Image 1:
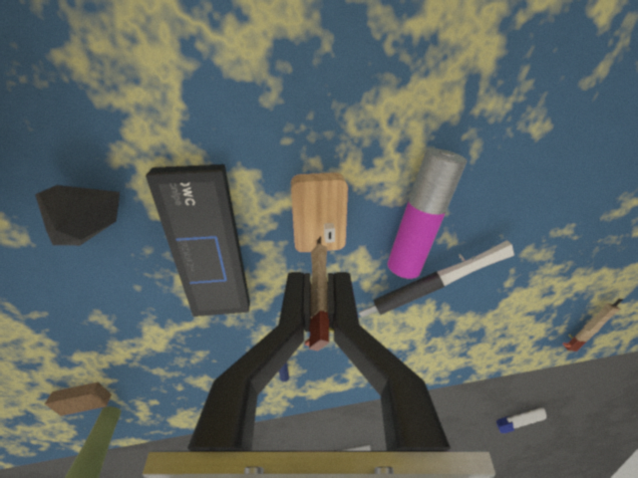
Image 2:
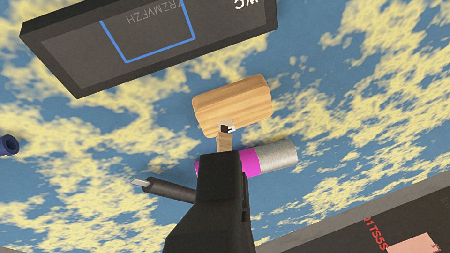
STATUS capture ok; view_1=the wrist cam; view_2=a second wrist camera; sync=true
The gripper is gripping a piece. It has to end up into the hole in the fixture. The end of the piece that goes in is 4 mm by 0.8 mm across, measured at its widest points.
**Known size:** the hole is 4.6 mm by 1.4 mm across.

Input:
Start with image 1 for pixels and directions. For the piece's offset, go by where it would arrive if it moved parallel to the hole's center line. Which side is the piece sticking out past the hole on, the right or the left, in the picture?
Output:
left
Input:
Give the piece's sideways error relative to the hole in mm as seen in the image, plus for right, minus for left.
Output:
-5.5 mm
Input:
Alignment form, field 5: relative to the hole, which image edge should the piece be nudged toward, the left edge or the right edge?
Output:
Right edge
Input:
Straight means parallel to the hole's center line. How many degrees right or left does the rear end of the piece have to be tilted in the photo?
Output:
8° right.
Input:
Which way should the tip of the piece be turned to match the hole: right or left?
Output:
Left
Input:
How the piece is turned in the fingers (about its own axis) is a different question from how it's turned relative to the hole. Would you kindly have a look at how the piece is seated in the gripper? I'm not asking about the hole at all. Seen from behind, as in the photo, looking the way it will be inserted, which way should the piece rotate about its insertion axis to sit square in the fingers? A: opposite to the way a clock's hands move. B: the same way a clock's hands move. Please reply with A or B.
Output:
A
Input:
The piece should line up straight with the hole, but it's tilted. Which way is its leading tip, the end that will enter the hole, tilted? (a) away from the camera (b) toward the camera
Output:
b
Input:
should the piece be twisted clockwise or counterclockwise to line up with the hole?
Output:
counterclockwise
